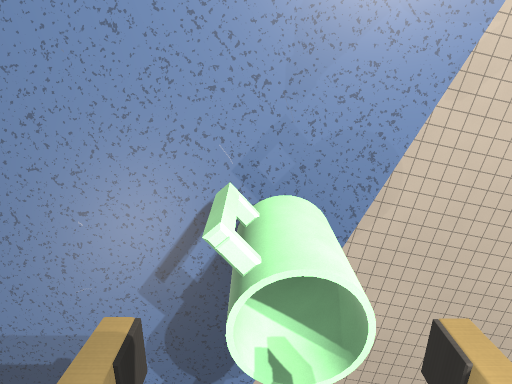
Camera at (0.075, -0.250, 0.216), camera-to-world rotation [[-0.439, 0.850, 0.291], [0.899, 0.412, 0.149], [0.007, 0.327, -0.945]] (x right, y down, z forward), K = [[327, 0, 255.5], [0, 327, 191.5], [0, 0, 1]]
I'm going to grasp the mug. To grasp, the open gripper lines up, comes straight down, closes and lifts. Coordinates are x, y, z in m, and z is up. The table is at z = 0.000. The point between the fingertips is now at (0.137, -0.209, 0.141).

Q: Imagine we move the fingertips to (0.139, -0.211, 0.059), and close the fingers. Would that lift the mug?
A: Yes.

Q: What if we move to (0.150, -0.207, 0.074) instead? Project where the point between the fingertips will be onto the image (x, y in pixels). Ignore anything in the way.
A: (264, 262)

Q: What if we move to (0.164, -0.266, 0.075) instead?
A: (142, 238)

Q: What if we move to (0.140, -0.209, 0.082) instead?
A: (271, 253)

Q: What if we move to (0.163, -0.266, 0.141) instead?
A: (68, 342)

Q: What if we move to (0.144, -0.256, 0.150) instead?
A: (110, 331)

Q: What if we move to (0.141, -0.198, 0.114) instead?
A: (300, 309)
